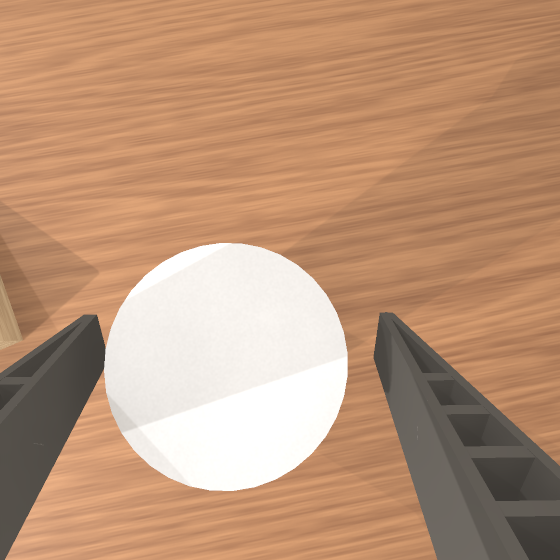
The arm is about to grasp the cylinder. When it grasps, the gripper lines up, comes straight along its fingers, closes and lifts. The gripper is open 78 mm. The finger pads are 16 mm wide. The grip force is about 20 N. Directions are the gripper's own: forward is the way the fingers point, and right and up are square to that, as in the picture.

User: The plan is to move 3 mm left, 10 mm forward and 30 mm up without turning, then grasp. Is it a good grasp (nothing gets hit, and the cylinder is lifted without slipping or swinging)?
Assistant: No
